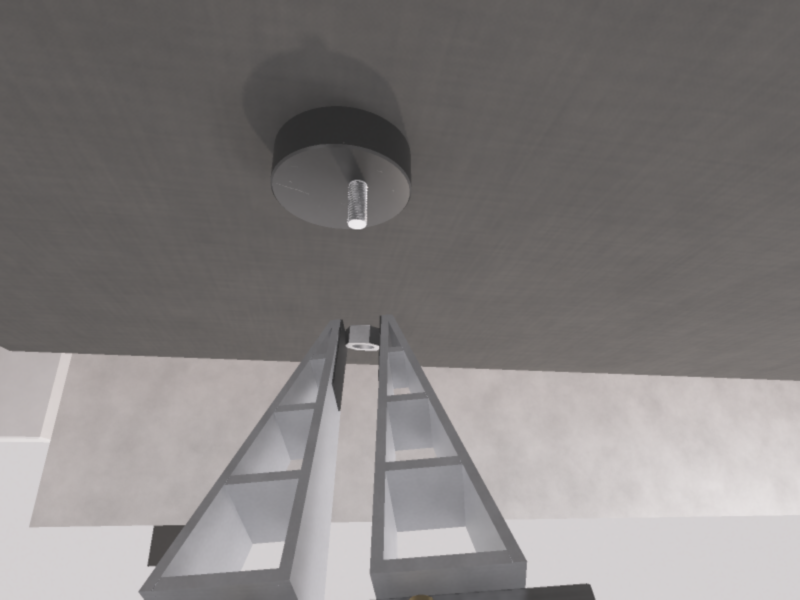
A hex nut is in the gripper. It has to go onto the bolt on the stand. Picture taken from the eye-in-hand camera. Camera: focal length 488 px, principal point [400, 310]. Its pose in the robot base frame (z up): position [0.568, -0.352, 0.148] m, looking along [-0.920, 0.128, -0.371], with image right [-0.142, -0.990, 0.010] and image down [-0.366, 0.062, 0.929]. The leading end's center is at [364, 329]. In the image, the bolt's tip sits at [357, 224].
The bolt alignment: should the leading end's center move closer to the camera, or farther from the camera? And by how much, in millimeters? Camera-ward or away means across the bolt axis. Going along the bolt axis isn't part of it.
farther, 0.7 mm

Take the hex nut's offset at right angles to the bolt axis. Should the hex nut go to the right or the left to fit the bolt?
It should go to the left.

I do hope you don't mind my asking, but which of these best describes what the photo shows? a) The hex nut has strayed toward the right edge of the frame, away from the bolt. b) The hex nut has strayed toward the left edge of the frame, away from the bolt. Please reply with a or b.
a

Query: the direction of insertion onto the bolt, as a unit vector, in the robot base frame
[0.00, 0.00, -1.00]

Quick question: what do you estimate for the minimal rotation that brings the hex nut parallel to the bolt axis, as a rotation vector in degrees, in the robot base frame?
[4, 5, 0]

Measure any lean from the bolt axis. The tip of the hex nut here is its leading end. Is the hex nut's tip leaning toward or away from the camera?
It's leaning toward the camera.

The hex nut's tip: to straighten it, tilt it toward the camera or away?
Away, by 6°.

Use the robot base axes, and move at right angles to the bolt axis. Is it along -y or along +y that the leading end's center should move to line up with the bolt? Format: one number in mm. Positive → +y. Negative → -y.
3.9
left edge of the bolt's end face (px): [347, 224]
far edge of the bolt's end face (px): [357, 229]
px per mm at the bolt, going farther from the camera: 1.3
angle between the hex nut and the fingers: 41°
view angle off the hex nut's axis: 77°
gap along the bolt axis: 46.1 mm
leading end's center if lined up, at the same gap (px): [354, 329]
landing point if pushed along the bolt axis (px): [366, 223]
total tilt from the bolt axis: 7°
